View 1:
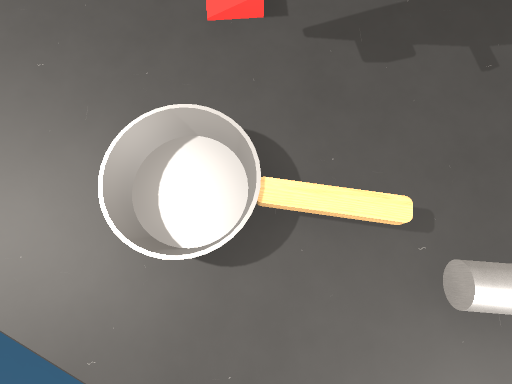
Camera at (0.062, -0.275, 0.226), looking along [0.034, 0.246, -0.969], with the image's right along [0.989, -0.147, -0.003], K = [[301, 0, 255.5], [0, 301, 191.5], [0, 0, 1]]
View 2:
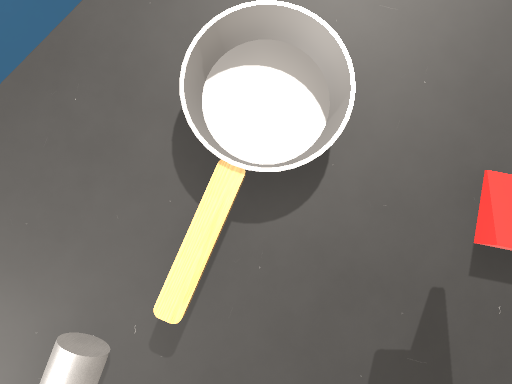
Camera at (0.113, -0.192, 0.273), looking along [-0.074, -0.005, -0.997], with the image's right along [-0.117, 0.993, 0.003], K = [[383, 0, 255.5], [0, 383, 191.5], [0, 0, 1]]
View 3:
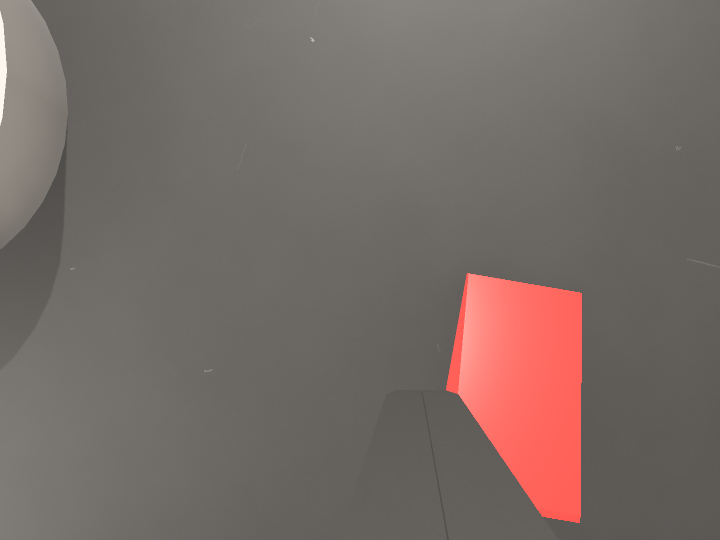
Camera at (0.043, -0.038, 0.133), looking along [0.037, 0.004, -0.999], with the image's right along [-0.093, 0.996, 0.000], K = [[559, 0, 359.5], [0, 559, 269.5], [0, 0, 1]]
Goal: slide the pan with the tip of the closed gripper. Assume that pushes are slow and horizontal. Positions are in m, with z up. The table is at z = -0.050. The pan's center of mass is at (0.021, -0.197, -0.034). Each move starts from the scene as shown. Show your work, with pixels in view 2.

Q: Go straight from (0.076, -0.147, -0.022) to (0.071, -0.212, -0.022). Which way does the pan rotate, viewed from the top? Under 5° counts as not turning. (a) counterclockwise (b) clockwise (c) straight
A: Center of mass: (261, 107)
Path: (317, 180) to (235, 164)
Looking along the push, its line passes 0.052 m left of the center of mass.
Pushing on the left turns it clockwise.
Answer: b

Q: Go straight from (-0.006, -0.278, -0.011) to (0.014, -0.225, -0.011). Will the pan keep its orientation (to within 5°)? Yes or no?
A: Center of mass: (261, 107)
Path: (160, 52) to (227, 85)
Looking along the push, its line passes 0.003 m right of the center of mass.
That leaves almost no lever to turn it.
Answer: Yes
